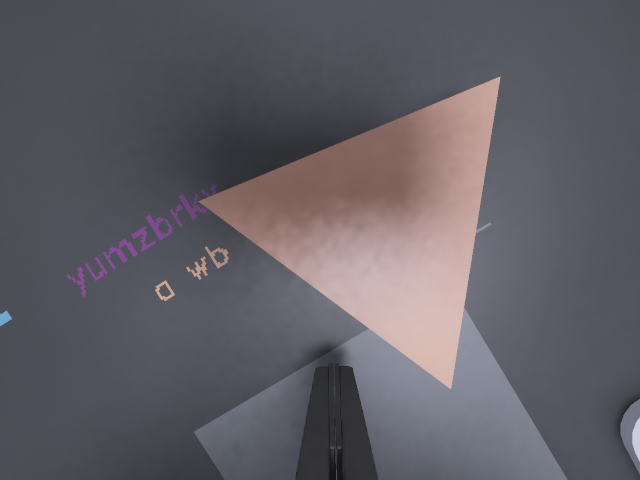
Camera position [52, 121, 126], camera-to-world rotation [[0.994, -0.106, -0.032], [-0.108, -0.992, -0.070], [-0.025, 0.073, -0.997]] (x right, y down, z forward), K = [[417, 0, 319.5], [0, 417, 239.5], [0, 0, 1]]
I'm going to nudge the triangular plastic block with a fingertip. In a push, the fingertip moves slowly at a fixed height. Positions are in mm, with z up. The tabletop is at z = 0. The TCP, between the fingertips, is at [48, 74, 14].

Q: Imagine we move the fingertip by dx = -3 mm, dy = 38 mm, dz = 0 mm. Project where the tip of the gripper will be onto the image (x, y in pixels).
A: [308, 244]

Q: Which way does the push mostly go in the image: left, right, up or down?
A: up

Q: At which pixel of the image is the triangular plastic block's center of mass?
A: [375, 223]

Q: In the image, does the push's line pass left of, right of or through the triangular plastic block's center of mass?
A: Left of it

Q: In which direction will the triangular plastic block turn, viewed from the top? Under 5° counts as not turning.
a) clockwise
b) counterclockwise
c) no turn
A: a

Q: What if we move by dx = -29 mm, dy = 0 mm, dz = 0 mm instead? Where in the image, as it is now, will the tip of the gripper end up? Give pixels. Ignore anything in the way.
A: [232, 389]

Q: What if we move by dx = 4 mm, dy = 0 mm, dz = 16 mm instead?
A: [352, 404]
